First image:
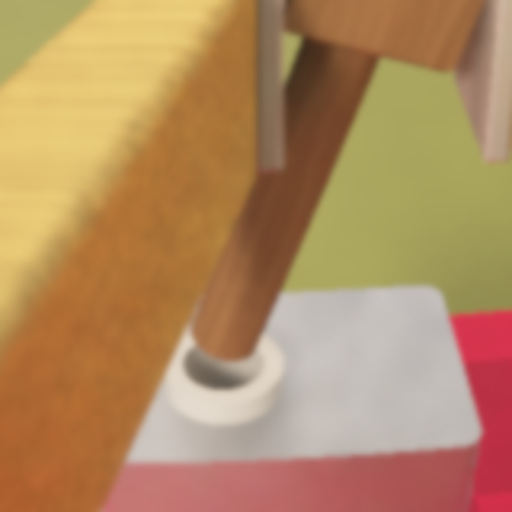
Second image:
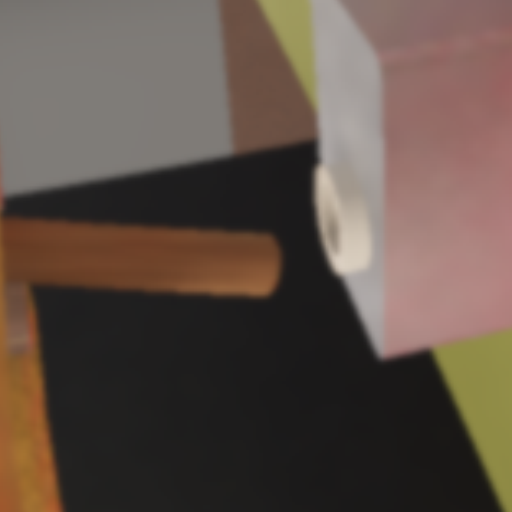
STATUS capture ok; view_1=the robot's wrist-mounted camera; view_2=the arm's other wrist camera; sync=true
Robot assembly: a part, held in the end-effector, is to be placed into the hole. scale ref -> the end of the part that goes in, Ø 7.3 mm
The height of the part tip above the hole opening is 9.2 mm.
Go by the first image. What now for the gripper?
Swing the part's tail end 17.9° to the left, pivoting on its tip. Shift the part 6 mm away from the viewer. Then push it straight in.
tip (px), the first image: (222, 340)
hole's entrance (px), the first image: (223, 363)
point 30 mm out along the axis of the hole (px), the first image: (217, 143)
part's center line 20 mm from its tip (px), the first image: (281, 195)
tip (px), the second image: (271, 265)
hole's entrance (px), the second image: (330, 219)
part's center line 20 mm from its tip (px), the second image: (109, 256)
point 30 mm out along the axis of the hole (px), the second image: (94, 264)
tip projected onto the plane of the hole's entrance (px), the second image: (344, 250)
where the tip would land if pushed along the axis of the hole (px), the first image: (223, 401)
